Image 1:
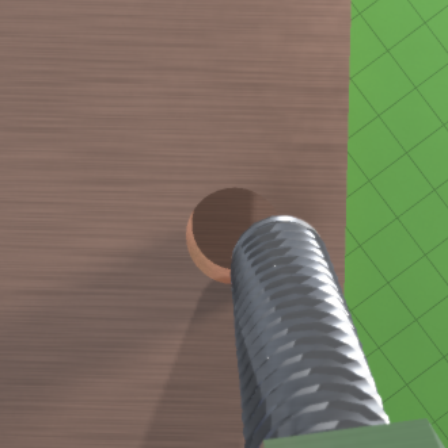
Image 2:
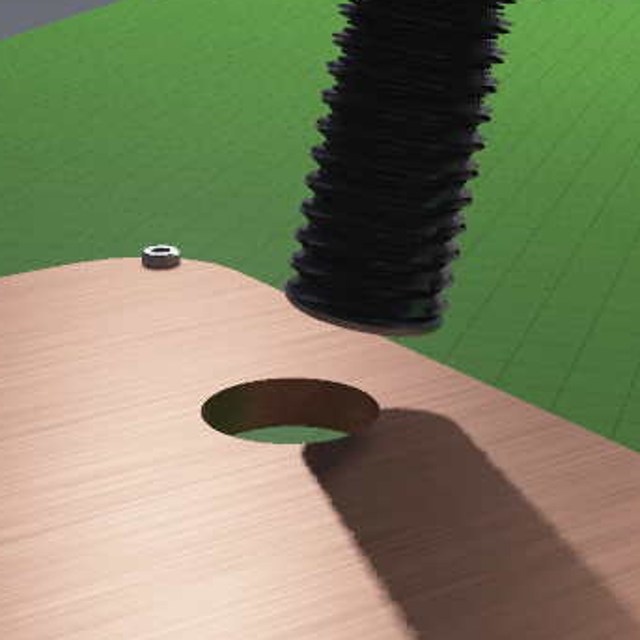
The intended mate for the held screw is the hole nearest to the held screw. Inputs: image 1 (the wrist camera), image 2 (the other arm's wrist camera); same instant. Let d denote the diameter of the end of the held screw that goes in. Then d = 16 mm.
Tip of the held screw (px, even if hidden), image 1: (278, 259)
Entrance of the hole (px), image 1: (234, 235)
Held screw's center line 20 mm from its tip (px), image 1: (295, 338)
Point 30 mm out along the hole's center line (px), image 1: (204, 331)
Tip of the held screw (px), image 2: (362, 310)
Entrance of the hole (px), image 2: (290, 409)
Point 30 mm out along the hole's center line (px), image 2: (286, 87)
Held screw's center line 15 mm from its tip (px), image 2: (395, 154)
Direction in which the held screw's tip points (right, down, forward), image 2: [-0.18, 0.90, 0.40]
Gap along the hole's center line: 8.3 mm
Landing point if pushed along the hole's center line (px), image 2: (362, 392)
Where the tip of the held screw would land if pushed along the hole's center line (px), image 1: (281, 238)
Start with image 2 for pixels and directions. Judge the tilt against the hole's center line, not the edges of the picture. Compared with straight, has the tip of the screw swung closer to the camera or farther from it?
closer
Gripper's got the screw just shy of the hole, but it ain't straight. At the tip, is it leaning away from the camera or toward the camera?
Toward
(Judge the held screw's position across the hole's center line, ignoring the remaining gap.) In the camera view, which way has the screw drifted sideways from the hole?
To the right
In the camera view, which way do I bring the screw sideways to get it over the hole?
To the left
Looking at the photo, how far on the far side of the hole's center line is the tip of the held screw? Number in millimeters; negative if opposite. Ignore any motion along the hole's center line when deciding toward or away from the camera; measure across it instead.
4.5
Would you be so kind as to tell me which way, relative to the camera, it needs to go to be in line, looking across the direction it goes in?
Toward the camera
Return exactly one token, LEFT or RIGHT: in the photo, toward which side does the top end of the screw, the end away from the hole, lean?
RIGHT
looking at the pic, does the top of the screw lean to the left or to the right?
right
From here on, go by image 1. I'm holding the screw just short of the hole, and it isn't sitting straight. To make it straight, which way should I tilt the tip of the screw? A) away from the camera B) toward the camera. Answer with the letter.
A
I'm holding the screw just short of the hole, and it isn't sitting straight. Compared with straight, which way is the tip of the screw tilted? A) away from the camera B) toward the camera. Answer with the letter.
B
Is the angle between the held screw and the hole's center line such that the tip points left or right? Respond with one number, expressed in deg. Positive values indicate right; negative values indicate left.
-11
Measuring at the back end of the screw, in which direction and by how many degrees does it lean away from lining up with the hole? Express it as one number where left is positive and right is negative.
-11°
